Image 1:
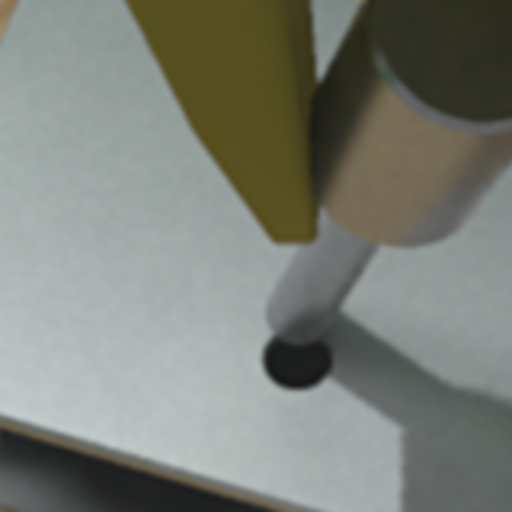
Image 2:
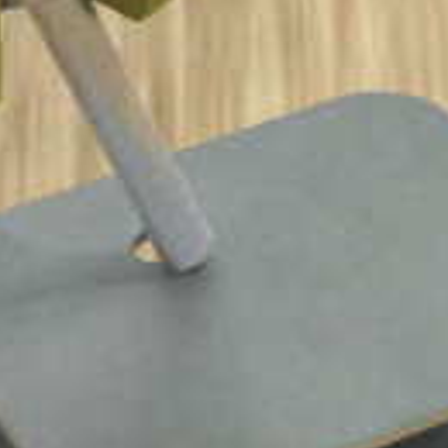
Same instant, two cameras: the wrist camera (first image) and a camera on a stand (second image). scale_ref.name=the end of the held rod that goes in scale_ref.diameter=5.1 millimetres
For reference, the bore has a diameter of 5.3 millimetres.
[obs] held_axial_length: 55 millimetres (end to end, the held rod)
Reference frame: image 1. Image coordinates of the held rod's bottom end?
[297, 313]

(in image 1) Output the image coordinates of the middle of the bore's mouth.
[298, 358]

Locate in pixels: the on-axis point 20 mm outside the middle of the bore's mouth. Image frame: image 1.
[281, 223]

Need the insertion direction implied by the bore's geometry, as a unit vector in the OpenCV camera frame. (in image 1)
[0.00, 0.35, 0.94]

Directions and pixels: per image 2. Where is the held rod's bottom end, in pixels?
[187, 249]

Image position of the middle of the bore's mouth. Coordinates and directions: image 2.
[160, 242]

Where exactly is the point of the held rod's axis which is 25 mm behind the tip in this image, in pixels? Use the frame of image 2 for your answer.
[76, 38]

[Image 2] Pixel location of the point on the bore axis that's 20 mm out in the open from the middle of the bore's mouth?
[142, 57]

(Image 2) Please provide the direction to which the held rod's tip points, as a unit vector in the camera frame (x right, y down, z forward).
[0.30, 0.64, 0.71]

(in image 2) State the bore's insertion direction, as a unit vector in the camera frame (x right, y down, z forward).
[0.00, 0.73, 0.68]

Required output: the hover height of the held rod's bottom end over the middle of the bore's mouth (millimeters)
0.9 mm

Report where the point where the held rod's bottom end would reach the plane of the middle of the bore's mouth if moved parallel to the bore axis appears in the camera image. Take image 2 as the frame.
[188, 258]

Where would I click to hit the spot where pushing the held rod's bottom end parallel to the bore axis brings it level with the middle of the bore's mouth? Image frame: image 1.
[298, 318]

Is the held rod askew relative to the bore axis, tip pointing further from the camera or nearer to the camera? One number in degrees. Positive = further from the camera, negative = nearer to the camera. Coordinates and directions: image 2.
2

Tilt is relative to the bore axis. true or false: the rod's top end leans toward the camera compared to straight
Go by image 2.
true

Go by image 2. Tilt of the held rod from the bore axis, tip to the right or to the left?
Right

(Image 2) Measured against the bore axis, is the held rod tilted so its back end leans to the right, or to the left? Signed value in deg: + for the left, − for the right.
18

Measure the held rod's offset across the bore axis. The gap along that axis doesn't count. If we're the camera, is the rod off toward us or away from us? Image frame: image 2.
toward us

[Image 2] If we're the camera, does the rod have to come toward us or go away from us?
away from us
